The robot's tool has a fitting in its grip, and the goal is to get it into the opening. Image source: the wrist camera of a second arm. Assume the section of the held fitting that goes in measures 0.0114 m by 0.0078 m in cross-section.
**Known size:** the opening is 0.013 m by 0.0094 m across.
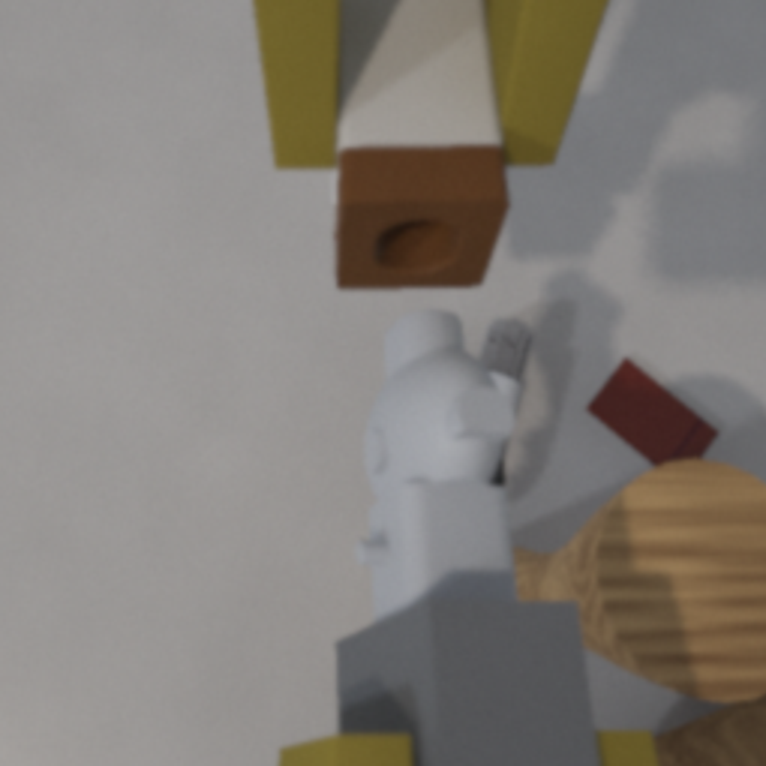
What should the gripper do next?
Twist the fitting 16° counterclockwise, as seen from its tail end. Shift the fitting 3.6 mm to the near side. Then guide it straight in.
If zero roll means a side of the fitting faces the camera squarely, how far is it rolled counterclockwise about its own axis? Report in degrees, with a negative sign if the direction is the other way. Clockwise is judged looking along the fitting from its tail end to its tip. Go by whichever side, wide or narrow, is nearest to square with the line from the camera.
-23
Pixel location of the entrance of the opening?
(417, 248)
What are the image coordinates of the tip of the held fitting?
(422, 328)
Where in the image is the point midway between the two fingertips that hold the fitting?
(454, 739)
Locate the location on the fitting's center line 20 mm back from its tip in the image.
(435, 498)
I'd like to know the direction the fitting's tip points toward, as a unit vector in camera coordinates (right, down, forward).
[-0.03, -0.89, 0.46]
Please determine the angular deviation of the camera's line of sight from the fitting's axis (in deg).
67
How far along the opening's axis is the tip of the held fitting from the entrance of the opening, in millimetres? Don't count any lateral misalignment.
8.7 mm
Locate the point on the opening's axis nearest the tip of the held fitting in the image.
(422, 316)
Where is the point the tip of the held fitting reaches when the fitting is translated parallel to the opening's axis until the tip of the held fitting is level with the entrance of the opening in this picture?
(416, 262)
